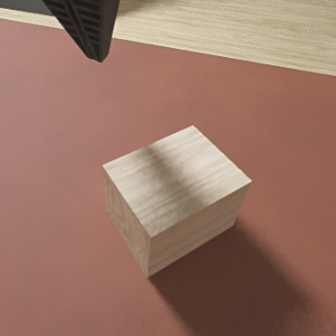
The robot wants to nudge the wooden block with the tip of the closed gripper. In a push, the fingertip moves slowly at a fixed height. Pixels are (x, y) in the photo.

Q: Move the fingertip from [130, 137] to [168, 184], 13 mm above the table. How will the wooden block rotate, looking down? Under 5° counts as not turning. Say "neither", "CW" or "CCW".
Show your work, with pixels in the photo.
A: In the photo, it goes mostly down.
The center of mass is at [171, 197]. Projected to the push's height, it's at [170, 203].
The push's line passes right of the center of mass.
Pushing down, right of the center of mass, turns it clockwise.
Answer: CW
